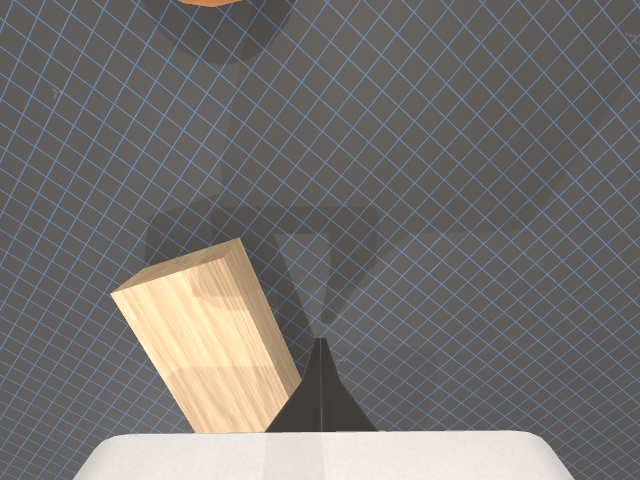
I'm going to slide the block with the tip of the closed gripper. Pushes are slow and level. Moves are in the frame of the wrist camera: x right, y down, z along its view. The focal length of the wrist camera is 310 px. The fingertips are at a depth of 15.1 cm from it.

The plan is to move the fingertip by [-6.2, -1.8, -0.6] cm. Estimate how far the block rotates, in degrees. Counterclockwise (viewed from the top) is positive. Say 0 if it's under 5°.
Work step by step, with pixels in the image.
The push goes from [320, 341] to [188, 307].
In the image, it goes mostly left.
The center of mass is at [231, 365]. Projected to the push's height, it's at [234, 358].
The push's line passes above the center of mass.
Pushing left, above the center of mass, turns it counterclockwise.
Answer: 33

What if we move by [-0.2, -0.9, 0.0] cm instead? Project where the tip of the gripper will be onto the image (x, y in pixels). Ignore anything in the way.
[315, 323]
